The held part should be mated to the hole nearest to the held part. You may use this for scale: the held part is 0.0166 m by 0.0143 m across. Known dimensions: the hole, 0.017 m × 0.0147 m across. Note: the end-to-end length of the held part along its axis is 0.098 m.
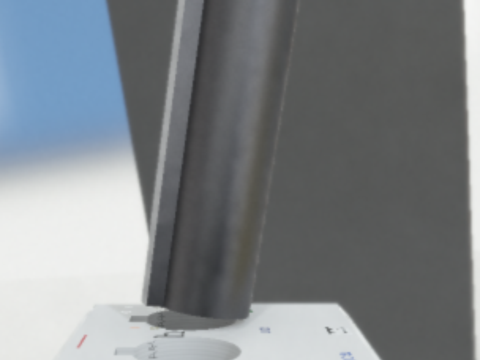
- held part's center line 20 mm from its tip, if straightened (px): (202, 175)
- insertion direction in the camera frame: [0.00, 0.95, 0.31]
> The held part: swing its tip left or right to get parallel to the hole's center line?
right
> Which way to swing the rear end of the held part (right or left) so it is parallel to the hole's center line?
left
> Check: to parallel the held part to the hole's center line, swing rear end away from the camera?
no
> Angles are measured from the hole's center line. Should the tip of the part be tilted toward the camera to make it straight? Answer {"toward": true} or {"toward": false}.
{"toward": false}
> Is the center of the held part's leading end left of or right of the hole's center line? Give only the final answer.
right
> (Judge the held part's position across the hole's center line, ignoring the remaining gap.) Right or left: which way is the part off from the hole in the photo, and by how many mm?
Right, 1.9 mm
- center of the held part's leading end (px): (203, 309)
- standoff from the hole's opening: 2.0 mm
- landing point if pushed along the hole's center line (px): (203, 322)
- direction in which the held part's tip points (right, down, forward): [-0.15, 0.96, 0.24]
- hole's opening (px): (191, 318)
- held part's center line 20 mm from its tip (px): (222, 176)
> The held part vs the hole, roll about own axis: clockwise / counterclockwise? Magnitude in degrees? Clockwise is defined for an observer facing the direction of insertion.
18 degrees counterclockwise
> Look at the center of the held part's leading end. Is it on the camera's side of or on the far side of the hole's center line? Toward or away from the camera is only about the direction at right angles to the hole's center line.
camera's side
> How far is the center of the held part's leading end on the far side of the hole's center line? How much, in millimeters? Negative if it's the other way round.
-2.2
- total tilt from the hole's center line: 9 degrees
